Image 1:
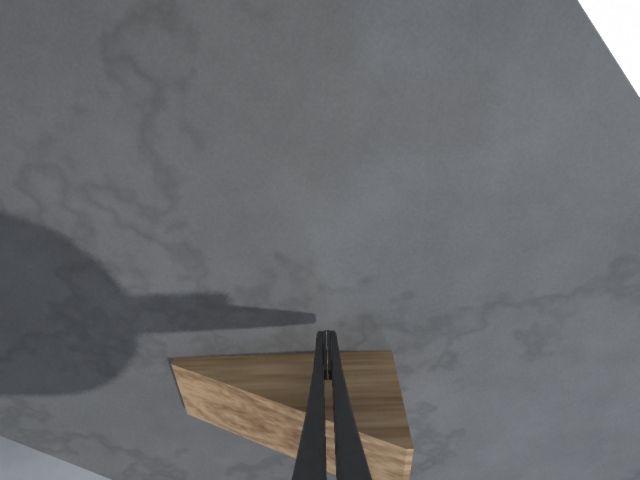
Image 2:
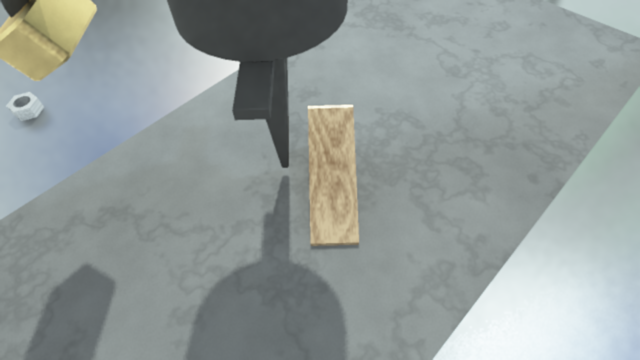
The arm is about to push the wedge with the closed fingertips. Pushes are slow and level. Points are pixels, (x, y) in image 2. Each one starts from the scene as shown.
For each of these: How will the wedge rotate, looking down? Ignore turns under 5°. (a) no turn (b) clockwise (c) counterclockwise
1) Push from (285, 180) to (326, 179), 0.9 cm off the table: c
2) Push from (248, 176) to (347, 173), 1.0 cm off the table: c
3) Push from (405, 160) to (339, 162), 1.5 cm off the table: a
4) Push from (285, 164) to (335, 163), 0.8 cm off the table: b
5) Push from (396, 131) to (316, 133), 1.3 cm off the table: c
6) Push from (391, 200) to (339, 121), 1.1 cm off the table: c
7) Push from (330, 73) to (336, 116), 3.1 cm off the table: a
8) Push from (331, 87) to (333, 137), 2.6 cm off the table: a
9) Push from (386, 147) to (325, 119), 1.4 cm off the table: c
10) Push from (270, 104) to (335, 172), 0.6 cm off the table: b
